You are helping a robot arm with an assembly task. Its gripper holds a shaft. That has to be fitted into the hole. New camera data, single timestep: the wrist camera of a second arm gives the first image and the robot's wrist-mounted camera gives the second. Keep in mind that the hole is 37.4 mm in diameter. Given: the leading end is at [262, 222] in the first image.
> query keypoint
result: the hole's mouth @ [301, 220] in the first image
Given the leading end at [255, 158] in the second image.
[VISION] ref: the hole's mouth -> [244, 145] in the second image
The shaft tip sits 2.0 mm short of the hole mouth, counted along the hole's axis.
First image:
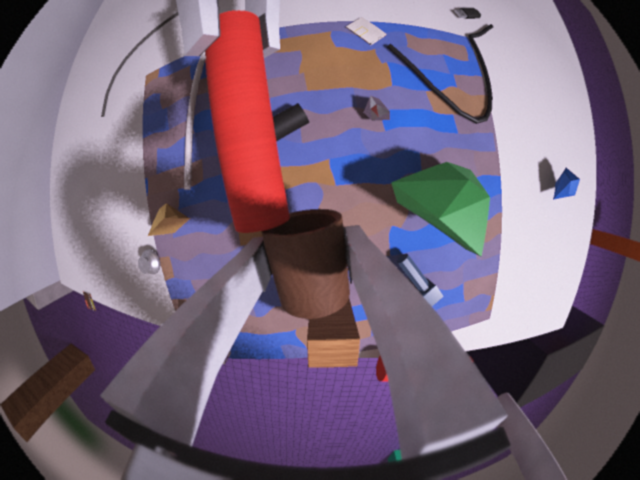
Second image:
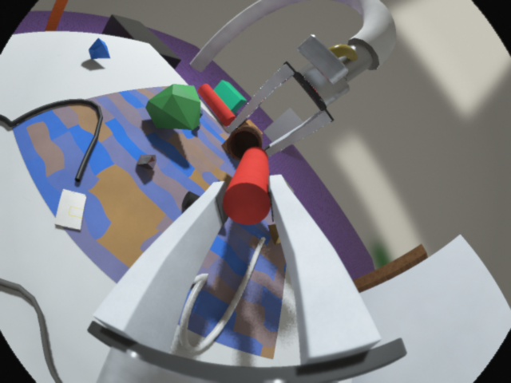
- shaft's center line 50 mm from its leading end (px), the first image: [244, 134]
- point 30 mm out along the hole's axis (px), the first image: [291, 166]
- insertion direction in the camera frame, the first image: [0.14, 0.91, 0.38]
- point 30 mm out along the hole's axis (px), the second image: [241, 150]
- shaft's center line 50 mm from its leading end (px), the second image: [253, 171]
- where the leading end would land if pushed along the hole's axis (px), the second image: [255, 158]
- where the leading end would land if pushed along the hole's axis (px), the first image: [263, 225]

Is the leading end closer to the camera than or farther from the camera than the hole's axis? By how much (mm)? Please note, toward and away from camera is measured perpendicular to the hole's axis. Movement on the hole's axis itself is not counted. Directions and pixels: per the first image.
farther, 5.7 mm

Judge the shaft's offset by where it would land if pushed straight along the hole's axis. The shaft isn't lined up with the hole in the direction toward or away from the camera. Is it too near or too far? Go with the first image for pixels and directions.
Too far

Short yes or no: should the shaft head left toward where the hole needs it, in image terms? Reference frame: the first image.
No
